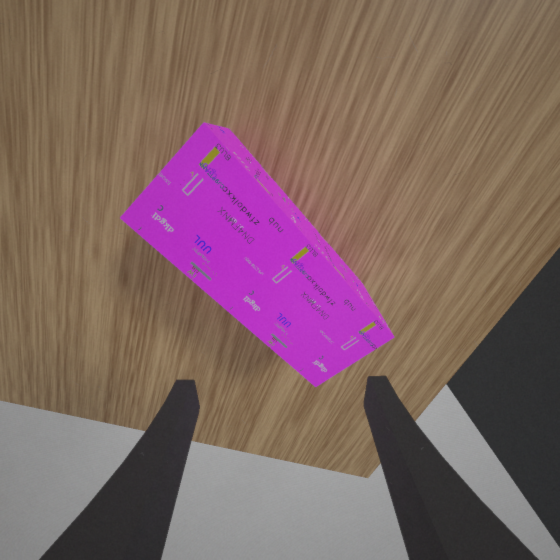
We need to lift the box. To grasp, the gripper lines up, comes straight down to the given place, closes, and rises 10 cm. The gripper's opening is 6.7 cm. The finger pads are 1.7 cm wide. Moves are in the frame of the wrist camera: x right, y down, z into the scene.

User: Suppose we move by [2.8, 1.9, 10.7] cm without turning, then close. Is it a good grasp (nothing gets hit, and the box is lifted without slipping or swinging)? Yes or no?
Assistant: No

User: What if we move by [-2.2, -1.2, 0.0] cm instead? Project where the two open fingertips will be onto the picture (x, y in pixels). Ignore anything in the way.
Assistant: [143, 363] and [311, 359]

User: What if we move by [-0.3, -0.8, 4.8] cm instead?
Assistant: [216, 345] and [334, 343]

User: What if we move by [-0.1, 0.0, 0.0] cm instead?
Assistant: [195, 392] and [363, 388]

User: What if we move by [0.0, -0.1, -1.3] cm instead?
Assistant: [186, 405] and [376, 402]

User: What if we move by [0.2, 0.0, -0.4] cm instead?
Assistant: [200, 397] and [374, 393]

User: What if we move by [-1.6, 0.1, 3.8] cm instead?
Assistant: [188, 366] and [314, 363]

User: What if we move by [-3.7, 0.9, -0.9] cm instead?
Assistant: [90, 426] and [273, 422]

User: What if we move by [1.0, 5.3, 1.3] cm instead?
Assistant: [229, 501] and [380, 498]
